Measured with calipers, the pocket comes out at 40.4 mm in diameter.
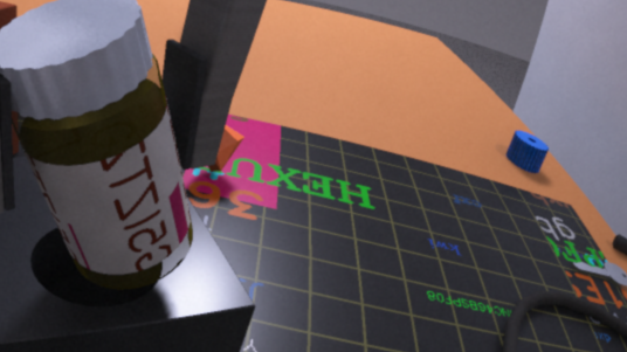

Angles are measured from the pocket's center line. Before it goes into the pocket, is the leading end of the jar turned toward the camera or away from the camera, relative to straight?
away
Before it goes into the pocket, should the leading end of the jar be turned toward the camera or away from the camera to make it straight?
toward
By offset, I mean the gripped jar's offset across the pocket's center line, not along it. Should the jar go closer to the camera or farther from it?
Farther
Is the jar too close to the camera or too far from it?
Too close
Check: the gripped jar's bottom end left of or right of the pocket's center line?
Right
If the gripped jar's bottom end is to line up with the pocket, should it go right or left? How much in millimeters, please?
Left, 10 mm
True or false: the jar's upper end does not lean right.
true
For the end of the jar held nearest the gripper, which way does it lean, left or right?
left
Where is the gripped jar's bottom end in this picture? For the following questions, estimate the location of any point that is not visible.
(133, 243)
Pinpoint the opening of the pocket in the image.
(96, 259)
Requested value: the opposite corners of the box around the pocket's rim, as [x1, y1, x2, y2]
[30, 220, 162, 306]
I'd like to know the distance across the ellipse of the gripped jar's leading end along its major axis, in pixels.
108 px
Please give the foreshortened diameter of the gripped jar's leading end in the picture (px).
79 px
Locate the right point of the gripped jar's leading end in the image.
(187, 237)
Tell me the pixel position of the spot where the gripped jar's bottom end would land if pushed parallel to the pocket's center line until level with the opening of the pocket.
(130, 268)
